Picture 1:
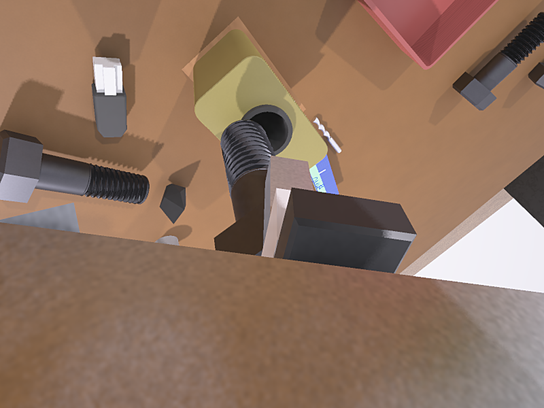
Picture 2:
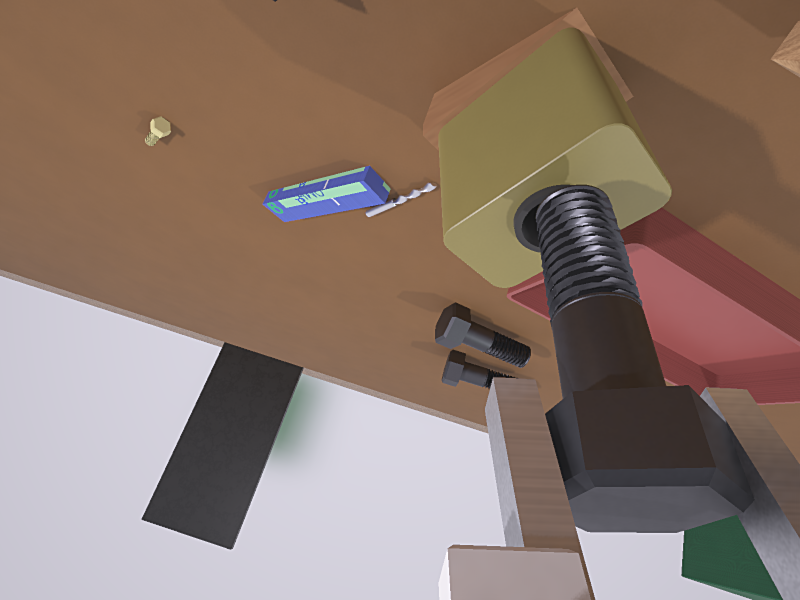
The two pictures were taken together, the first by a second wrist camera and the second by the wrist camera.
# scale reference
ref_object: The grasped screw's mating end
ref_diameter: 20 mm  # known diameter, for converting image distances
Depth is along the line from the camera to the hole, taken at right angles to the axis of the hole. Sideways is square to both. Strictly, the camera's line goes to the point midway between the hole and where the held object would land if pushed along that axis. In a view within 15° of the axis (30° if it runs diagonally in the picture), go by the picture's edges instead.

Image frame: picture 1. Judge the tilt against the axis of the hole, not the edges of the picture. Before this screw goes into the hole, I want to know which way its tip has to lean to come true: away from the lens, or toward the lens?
Away from the lens
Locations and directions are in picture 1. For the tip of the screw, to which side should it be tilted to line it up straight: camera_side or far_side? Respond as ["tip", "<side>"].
["tip", "far_side"]
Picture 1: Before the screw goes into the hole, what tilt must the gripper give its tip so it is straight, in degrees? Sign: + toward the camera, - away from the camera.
-3°
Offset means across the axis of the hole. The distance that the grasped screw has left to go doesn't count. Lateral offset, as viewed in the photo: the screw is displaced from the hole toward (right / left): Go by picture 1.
Left
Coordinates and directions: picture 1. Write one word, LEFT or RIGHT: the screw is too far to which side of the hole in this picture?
LEFT
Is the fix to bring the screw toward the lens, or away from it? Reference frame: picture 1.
Away from the lens, 4.6 mm.
